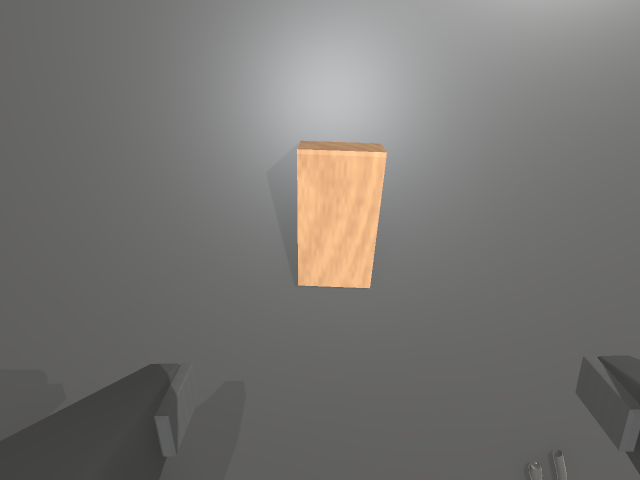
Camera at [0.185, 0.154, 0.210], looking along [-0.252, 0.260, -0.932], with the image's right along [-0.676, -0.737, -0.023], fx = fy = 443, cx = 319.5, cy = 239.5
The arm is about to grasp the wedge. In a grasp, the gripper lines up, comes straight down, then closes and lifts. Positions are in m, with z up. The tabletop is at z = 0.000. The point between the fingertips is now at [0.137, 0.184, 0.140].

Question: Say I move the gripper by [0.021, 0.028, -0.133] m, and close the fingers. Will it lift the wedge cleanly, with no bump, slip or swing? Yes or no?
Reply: No
